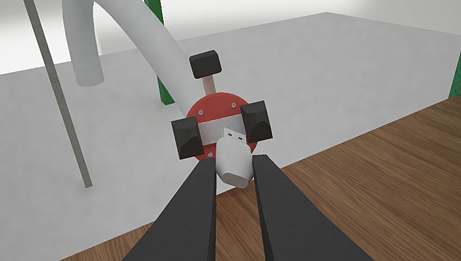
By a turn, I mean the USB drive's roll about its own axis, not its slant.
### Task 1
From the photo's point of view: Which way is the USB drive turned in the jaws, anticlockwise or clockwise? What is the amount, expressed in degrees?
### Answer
clockwise, 26 deg

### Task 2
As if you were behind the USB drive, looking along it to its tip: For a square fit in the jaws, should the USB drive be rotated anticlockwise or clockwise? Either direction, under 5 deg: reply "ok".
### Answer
anticlockwise

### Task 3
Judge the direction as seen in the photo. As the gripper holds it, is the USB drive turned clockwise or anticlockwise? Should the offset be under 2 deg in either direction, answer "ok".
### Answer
clockwise

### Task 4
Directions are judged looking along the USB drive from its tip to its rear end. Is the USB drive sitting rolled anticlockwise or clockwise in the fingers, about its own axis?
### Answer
anticlockwise
